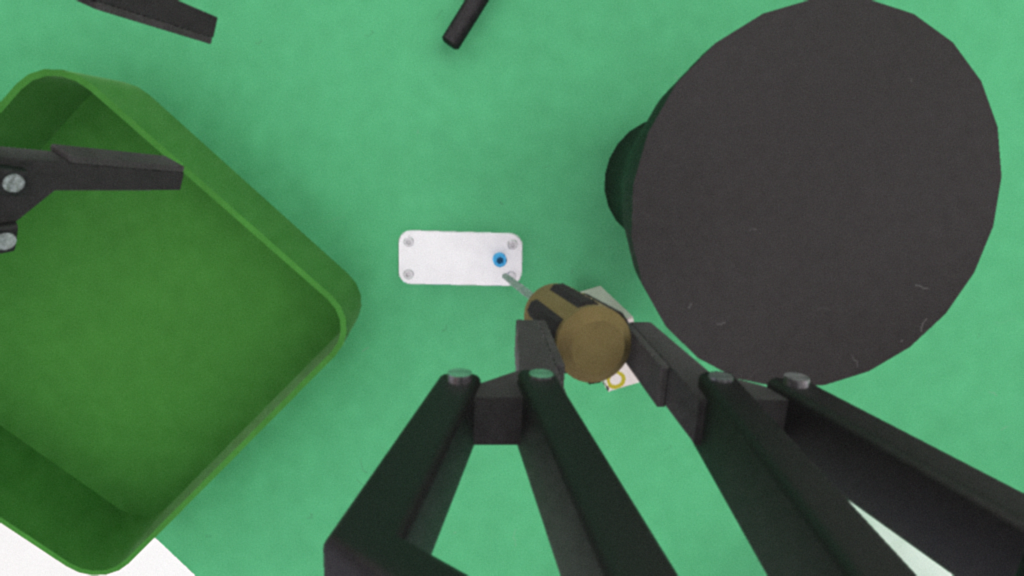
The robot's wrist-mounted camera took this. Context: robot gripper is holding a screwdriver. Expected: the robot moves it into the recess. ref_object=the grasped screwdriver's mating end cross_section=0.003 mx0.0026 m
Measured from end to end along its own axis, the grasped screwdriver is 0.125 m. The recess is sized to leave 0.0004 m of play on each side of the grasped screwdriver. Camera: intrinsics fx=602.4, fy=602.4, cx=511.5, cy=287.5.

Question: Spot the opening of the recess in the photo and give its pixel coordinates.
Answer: [500, 260]
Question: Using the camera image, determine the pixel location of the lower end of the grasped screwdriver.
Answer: [505, 276]
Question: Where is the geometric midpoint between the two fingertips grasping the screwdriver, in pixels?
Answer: [583, 338]
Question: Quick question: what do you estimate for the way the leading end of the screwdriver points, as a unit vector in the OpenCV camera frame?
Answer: [-0.19, -0.16, 0.97]
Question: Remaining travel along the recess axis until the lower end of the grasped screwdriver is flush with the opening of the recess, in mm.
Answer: Can't tell exactly from nearly end-on: roughly 12 to 43 mm. A side view would help.
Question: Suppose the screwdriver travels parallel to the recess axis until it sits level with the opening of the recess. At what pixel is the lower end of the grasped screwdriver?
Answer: [499, 261]
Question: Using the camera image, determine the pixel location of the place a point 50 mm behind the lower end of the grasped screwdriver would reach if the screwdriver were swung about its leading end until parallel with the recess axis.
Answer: [516, 304]
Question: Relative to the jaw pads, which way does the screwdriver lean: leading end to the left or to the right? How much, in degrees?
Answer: Left, 7°
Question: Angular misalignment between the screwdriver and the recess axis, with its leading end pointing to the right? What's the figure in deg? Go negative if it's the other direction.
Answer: -6
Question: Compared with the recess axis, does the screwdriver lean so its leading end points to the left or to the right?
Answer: Left
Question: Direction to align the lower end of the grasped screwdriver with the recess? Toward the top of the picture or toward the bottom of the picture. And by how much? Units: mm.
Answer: Up, 0.4 mm
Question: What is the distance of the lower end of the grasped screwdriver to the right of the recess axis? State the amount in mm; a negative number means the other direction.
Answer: -0.5
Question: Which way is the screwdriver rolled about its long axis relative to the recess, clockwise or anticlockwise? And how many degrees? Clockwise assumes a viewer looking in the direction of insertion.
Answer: Can't tell exactly from this view: somewhere between 32° clockwise and 8° anticlockwise. A closer look or another angle would help.
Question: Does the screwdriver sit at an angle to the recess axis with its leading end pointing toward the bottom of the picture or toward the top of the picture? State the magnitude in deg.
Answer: Down, 4°
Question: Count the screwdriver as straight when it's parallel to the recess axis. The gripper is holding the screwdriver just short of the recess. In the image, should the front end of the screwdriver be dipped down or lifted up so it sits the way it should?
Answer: up
